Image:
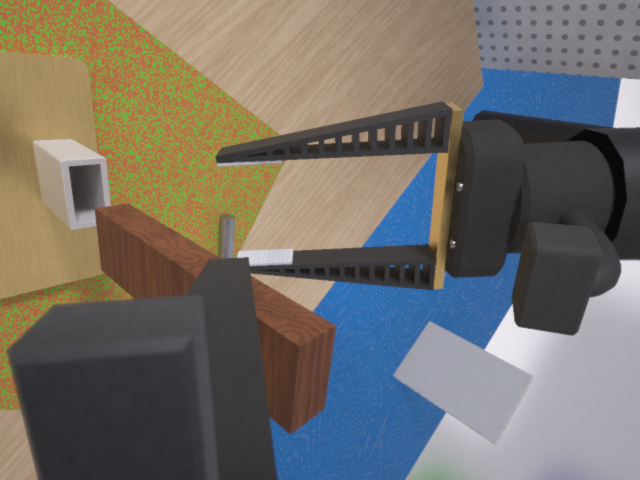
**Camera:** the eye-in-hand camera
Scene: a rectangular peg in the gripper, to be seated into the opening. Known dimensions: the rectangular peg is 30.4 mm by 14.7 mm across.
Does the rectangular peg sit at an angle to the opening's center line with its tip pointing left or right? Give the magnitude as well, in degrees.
Left, 3°
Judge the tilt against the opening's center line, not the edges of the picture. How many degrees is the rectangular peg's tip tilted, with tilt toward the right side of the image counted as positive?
-3°
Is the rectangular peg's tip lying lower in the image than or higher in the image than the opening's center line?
Lower
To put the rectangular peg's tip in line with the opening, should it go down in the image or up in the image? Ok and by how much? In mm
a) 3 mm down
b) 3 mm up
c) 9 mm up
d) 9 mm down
c
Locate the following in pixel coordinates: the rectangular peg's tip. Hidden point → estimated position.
(114, 236)
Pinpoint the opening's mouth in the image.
(88, 194)
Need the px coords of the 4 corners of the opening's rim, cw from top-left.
(68, 166), (100, 163), (106, 219), (76, 224)
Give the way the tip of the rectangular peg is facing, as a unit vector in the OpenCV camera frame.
[-0.73, -0.33, 0.60]
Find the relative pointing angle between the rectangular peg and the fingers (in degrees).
39°
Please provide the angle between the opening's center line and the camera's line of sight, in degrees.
23°
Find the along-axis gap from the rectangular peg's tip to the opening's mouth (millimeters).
39 mm
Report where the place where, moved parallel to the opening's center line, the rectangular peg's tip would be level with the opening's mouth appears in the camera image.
(85, 212)
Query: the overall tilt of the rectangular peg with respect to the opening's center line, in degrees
3°
